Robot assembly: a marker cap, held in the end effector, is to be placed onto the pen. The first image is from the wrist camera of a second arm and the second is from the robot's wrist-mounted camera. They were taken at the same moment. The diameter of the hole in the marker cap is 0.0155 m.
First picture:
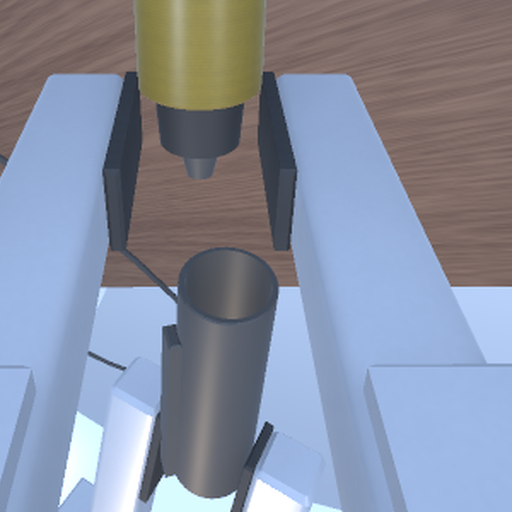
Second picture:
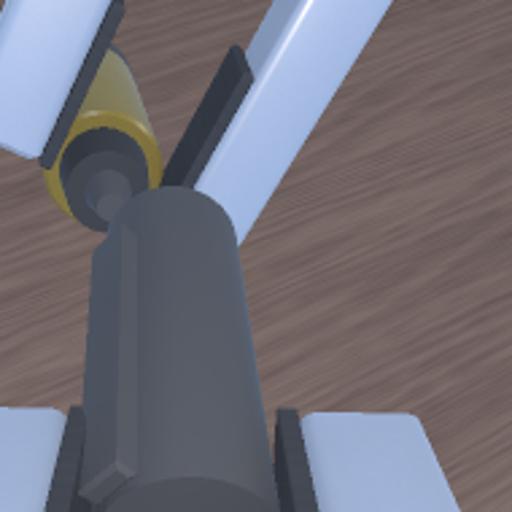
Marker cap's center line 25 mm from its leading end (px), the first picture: (219, 371)
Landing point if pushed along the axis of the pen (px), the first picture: (230, 187)
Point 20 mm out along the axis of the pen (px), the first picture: (200, 267)
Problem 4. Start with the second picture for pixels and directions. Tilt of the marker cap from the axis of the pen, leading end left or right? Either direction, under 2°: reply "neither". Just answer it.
Right
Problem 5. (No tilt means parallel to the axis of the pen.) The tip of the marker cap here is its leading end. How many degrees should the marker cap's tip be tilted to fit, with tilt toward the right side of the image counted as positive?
-7°
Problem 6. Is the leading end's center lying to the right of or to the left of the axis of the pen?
Right
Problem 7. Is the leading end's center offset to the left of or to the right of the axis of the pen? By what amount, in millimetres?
6.8 mm right
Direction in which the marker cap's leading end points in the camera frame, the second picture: [-0.04, -0.66, 0.75]
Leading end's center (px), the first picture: (228, 282)
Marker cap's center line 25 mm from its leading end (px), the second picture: (177, 354)
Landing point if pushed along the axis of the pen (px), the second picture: (154, 194)
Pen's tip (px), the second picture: (111, 208)
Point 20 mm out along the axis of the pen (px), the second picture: (123, 263)
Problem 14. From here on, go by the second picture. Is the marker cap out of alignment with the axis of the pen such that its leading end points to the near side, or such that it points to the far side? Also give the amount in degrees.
4° to the near side
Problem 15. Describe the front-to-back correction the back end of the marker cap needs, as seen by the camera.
Leaning toward the camera
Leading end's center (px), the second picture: (171, 246)
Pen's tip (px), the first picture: (200, 172)
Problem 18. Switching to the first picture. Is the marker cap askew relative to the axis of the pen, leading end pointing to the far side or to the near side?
Near side
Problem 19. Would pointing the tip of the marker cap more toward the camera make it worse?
Yes
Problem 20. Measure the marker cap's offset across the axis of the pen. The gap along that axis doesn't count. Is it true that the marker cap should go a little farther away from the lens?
Yes
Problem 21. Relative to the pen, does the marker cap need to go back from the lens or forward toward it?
Back from the lens, 4.5 mm.
